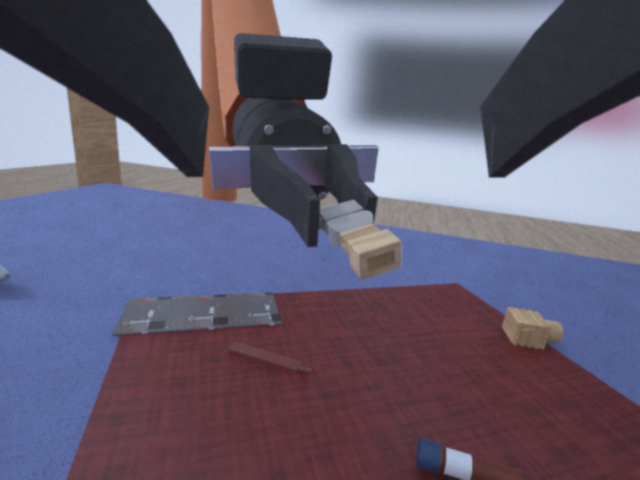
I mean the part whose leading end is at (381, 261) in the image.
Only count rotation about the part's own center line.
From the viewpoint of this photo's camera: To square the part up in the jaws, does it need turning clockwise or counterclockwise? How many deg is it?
clockwise, 11°
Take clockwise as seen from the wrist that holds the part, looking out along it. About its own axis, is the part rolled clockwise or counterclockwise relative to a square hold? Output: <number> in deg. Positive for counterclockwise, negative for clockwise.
-11
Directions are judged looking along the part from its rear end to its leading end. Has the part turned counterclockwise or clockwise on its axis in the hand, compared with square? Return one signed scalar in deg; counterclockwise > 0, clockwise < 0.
-11
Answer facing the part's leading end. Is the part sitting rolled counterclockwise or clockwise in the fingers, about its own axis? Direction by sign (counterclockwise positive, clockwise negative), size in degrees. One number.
11
